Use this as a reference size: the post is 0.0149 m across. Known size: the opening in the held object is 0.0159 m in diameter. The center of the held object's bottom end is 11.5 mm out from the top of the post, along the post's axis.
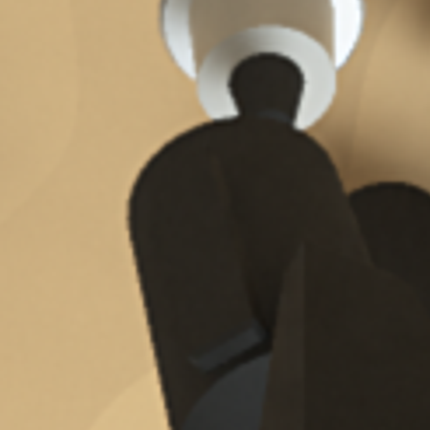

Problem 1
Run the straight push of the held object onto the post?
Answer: No. Tilt the held object's rear end 7.8° left and 4.1° farther from the camera, pivoting on its leading end. Shift the held object 4 mm right. Then slide it straight on.
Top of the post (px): [269, 129]
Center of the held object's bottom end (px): [234, 206]
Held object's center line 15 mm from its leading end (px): [263, 308]
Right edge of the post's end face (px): [293, 127]
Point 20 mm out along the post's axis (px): [280, 269]
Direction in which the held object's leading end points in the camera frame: [-0.12, -0.56, 0.82]
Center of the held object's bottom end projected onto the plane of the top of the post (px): [230, 128]
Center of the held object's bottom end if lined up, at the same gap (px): [275, 206]
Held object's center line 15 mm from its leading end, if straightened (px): [239, 320]
